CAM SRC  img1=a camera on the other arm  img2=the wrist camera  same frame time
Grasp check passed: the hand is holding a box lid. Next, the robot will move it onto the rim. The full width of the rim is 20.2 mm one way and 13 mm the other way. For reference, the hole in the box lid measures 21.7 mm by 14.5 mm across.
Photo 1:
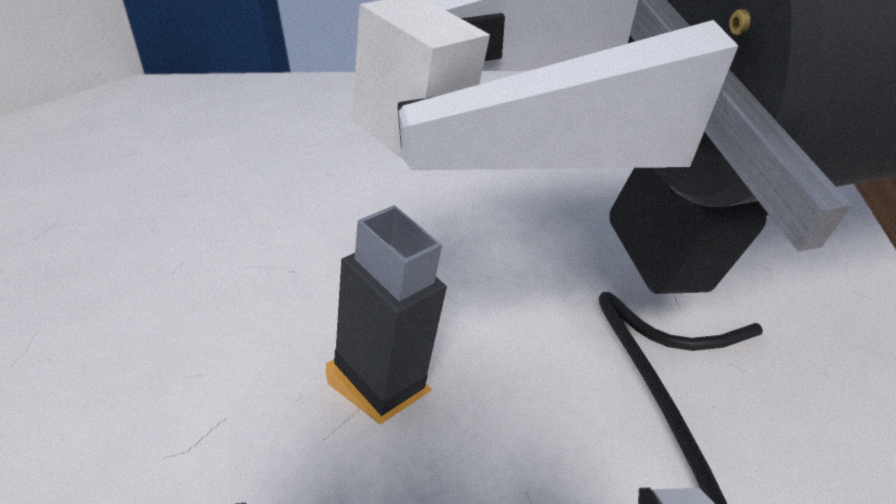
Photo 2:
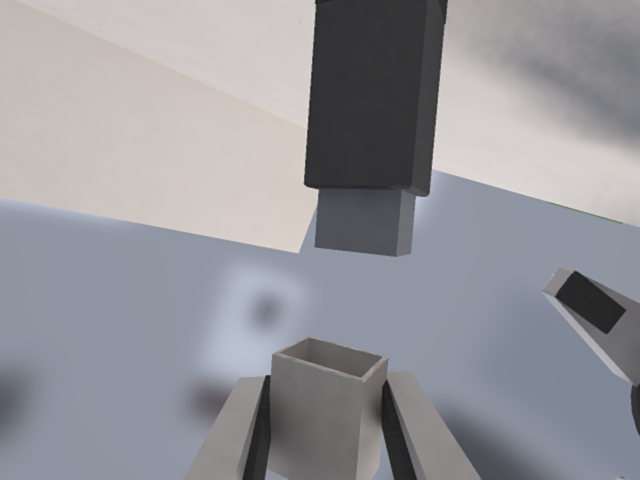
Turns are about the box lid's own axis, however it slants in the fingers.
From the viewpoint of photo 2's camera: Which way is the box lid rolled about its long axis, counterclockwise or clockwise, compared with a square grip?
clockwise

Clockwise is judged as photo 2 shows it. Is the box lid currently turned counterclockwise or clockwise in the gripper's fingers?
clockwise

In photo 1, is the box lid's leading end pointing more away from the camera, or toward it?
away

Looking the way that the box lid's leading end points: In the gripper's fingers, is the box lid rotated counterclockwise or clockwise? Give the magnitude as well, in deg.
counterclockwise, 29°
